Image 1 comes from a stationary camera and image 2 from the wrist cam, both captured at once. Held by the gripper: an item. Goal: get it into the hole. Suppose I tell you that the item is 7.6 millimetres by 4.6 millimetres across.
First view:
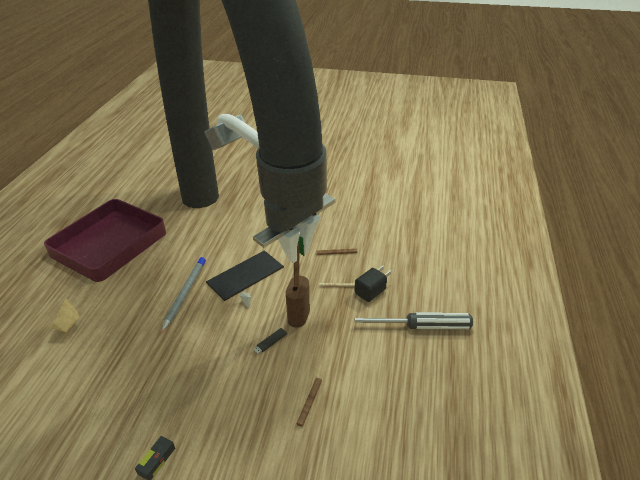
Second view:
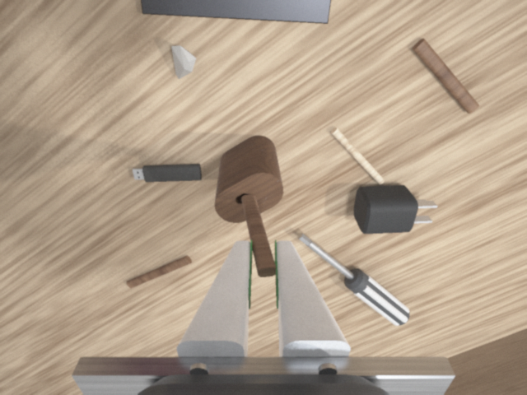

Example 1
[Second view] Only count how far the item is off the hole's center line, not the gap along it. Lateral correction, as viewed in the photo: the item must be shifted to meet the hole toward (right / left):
Left
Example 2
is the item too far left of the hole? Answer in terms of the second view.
no
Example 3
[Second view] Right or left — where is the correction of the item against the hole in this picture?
Left
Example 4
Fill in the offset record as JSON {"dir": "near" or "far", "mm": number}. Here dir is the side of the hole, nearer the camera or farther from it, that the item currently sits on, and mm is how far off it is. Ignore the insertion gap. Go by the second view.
{"dir": "near", "mm": 1.3}
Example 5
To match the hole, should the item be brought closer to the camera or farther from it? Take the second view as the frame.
Farther
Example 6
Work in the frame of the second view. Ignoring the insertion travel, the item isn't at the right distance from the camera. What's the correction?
Move it farther from the camera.
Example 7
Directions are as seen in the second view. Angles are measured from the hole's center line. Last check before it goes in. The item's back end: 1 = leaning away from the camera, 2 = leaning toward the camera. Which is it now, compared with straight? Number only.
2
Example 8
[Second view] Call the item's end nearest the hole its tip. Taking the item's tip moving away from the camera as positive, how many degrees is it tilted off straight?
4.0°
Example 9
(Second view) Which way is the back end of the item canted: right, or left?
It's canted right.
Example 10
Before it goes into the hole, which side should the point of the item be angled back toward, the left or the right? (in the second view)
It should be angled back toward the right.
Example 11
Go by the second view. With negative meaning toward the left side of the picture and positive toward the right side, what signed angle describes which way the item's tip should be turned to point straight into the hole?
+6.3°
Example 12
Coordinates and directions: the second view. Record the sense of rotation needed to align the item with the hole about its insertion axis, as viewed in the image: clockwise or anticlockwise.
anticlockwise
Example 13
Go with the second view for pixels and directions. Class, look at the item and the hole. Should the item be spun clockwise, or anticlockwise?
anticlockwise
